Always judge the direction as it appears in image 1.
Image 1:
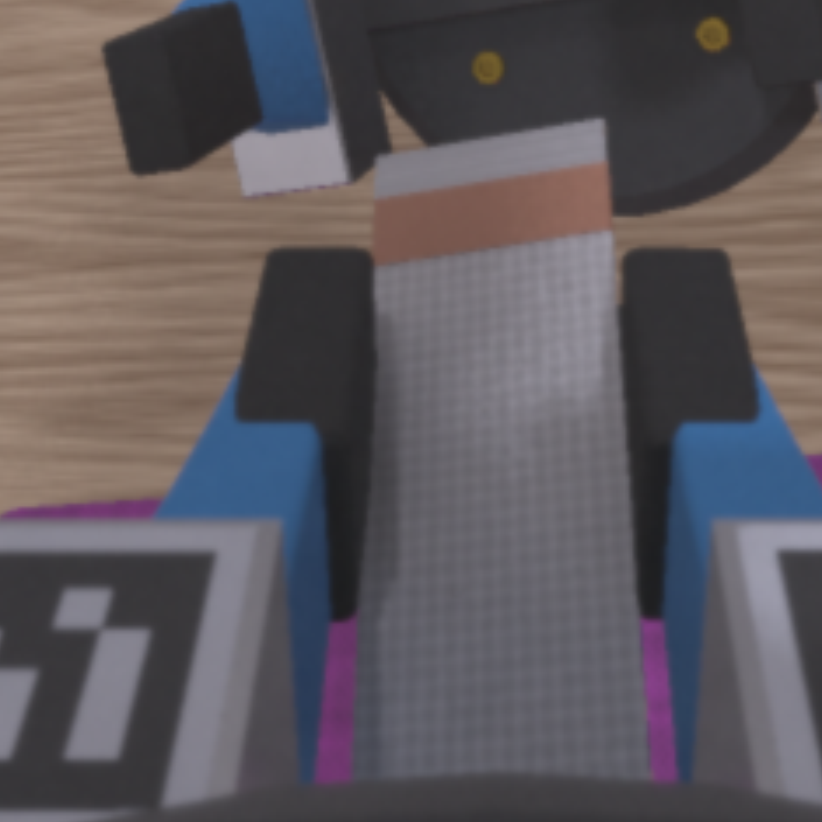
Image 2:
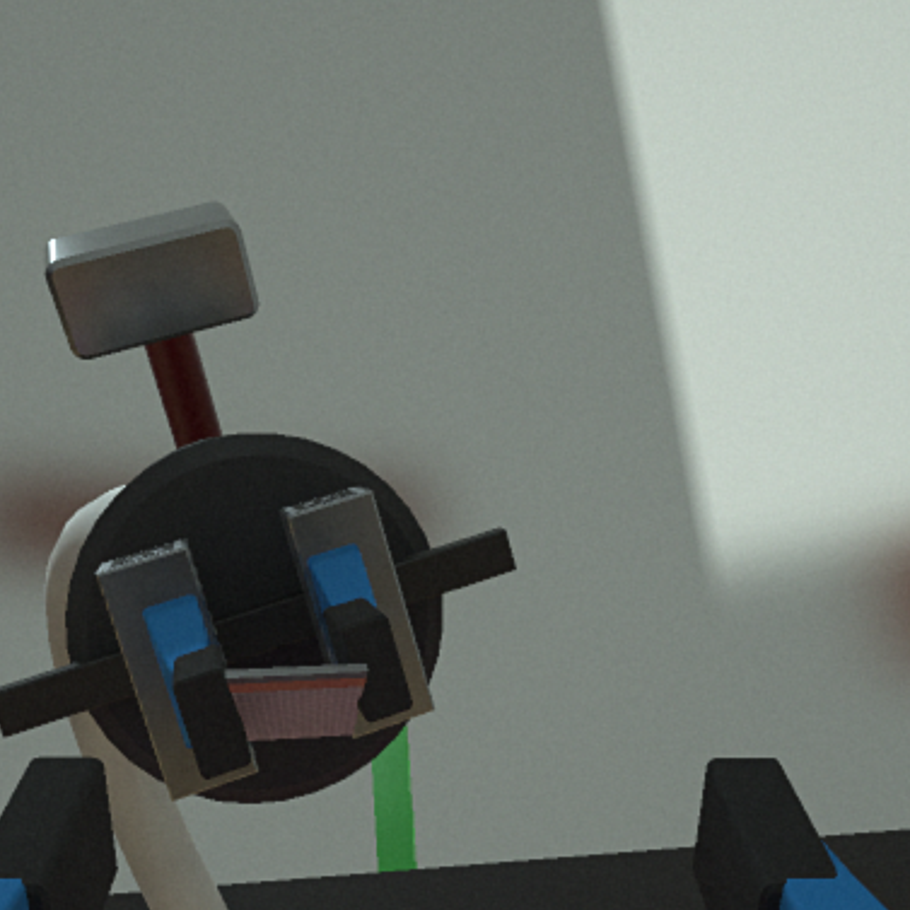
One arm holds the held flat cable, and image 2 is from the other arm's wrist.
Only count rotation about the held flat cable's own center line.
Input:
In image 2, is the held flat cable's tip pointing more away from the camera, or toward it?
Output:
Toward
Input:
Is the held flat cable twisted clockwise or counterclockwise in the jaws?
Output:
Counterclockwise
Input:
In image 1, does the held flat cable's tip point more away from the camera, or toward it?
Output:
Away
